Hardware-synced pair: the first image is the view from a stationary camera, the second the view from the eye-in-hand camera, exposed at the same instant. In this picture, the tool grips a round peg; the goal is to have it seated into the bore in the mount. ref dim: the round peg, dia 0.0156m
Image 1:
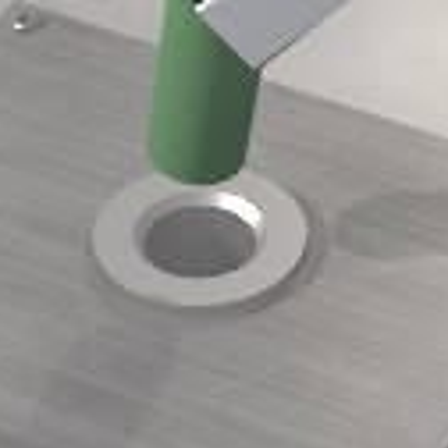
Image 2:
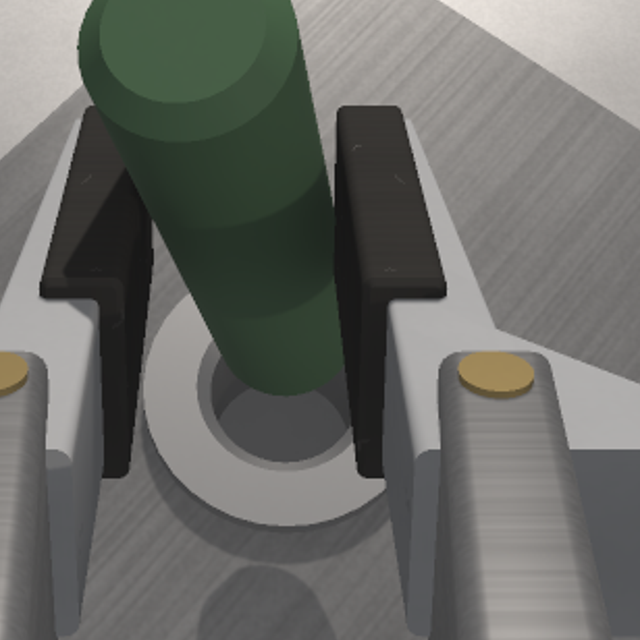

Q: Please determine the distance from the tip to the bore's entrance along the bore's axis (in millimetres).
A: 15.0 mm
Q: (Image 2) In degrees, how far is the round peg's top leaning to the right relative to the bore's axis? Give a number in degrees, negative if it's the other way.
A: -7
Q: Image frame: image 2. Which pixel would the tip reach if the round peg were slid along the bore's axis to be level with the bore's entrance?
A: [284, 383]
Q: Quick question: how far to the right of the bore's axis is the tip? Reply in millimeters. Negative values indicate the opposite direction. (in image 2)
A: 0.0
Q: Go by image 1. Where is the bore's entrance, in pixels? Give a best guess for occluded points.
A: [199, 233]
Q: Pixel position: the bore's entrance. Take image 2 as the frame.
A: [284, 385]
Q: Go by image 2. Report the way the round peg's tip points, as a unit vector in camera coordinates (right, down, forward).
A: [0.13, 0.43, 0.89]
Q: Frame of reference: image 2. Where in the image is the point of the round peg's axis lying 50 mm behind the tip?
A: [228, 160]
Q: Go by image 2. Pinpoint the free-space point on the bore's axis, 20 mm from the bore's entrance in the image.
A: [289, 315]
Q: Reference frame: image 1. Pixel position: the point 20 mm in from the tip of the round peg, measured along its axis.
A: [210, 60]
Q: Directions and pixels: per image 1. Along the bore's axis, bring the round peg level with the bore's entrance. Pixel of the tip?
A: [198, 234]
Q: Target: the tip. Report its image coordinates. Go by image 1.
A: [194, 158]
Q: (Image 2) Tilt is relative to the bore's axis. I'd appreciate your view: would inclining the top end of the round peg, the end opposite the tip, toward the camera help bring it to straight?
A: No
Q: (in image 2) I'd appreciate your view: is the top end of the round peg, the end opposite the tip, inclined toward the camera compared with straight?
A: Yes
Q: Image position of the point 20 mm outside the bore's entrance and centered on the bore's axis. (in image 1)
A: [195, 132]
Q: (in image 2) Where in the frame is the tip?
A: [287, 332]
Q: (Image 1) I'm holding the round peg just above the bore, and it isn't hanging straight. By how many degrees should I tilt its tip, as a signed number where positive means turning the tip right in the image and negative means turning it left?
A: 9°
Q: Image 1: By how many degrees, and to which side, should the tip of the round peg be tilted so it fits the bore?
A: 9° to the right
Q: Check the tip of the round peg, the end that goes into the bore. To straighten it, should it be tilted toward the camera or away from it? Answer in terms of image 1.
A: Toward the camera
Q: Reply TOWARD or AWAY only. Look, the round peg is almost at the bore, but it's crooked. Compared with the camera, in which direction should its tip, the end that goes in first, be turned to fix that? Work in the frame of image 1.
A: TOWARD
